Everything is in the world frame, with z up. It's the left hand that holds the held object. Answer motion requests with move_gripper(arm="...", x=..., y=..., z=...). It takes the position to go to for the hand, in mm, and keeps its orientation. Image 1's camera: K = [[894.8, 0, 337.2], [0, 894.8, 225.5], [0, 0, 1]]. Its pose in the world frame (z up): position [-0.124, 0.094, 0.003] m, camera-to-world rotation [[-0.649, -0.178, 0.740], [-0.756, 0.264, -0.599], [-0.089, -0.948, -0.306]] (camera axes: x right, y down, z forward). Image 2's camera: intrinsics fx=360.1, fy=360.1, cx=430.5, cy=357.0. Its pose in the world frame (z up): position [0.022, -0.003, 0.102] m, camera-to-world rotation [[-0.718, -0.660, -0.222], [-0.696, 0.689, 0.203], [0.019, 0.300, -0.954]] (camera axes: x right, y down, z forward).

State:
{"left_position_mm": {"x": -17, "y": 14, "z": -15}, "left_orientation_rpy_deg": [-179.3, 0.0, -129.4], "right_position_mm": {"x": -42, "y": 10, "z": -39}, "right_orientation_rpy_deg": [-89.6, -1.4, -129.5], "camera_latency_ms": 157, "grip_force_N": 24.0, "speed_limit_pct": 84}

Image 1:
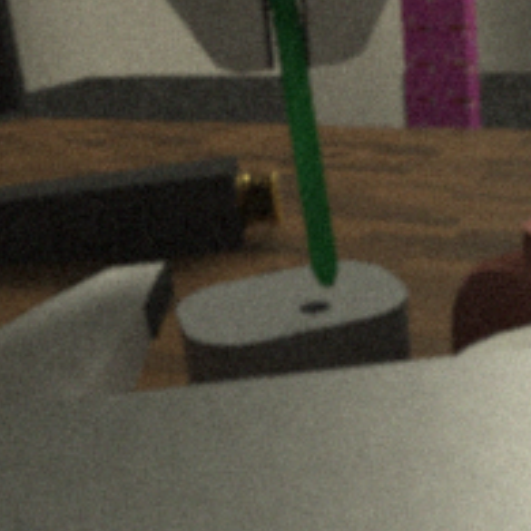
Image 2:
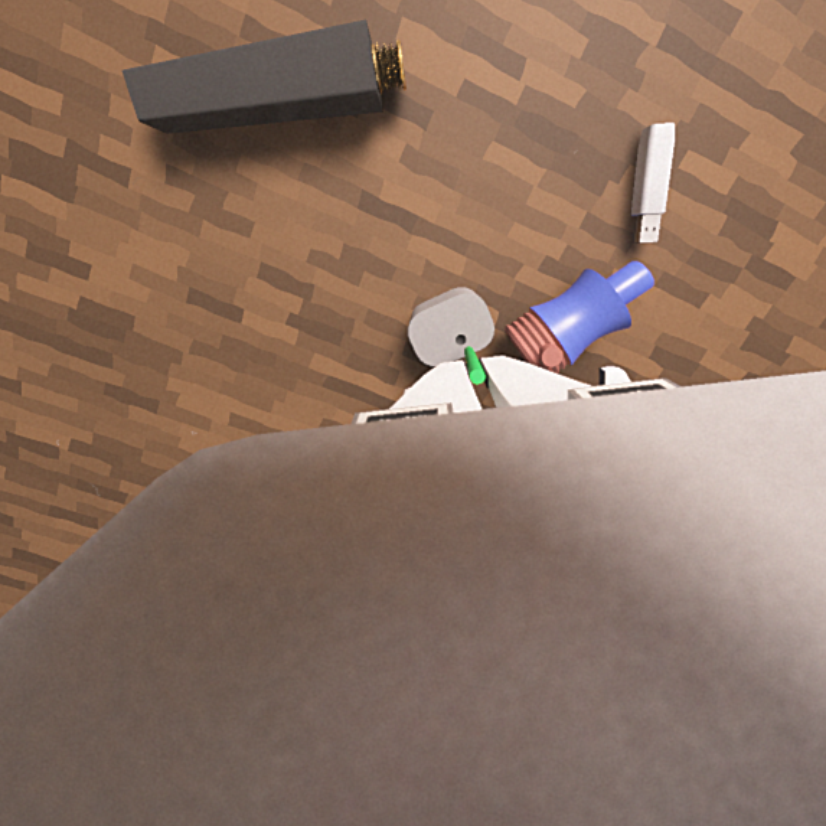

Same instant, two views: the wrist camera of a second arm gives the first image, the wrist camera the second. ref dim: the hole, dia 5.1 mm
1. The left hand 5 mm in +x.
move_gripper(arm="left", x=-12, y=14, z=-15)
